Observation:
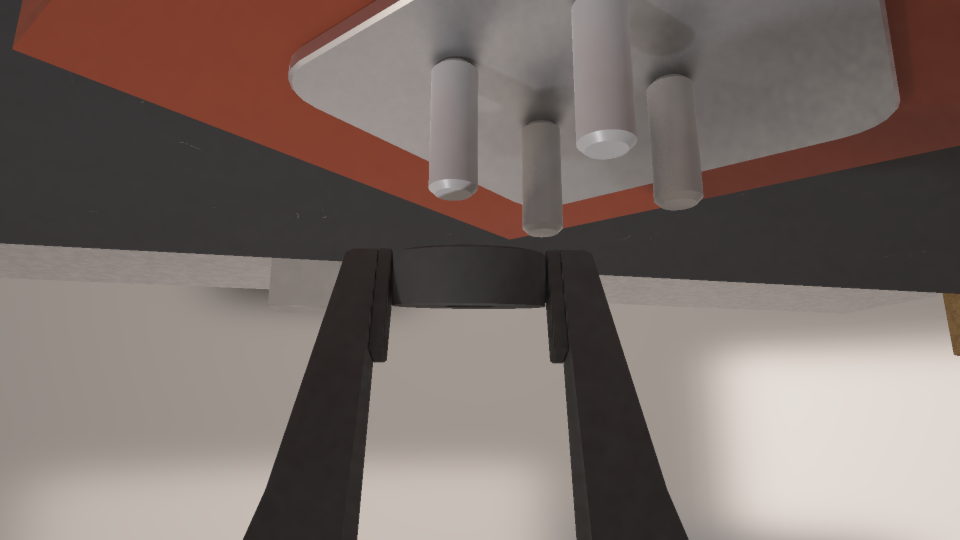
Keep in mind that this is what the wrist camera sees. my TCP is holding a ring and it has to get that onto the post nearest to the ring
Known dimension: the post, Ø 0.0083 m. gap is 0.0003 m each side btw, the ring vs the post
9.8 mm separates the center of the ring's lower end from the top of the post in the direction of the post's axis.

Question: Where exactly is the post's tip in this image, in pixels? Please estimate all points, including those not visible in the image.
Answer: (453, 194)
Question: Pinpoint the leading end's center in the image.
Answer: (469, 255)
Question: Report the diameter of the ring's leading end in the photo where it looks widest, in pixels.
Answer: 151
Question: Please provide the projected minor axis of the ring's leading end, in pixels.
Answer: 19
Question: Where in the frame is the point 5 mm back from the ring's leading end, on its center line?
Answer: (469, 284)
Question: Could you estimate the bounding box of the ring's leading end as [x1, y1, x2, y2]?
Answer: [393, 244, 545, 263]
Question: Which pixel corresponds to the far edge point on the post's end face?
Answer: (453, 200)
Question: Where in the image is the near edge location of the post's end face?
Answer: (452, 187)
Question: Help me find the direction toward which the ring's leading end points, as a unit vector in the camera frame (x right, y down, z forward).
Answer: [0.01, -1.00, 0.10]
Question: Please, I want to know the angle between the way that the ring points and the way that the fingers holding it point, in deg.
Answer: 26
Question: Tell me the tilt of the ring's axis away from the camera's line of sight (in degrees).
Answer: 83
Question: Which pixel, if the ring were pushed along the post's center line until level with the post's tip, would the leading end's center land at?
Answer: (469, 200)
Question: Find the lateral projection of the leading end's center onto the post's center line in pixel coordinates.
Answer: (452, 250)
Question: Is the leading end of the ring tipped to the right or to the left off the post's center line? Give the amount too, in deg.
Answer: 0 degrees
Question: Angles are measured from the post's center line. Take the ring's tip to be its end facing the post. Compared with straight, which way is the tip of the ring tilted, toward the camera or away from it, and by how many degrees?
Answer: Toward the camera, 8°
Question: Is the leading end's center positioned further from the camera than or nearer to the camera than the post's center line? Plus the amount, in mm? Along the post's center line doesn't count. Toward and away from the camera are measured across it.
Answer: 2.7 mm further
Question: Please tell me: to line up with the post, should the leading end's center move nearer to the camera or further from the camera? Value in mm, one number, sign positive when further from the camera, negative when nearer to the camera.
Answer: -2.7
